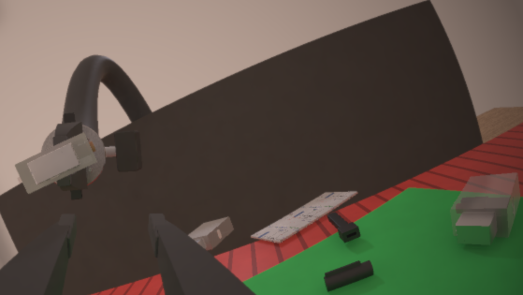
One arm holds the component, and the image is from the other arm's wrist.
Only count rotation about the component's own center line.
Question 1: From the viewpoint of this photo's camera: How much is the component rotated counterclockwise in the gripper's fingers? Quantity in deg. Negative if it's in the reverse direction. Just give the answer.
19.1
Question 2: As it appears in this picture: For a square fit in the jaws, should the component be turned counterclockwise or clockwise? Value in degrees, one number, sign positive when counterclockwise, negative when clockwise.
-19.1
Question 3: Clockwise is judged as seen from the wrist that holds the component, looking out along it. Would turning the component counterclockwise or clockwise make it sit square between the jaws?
counterclockwise
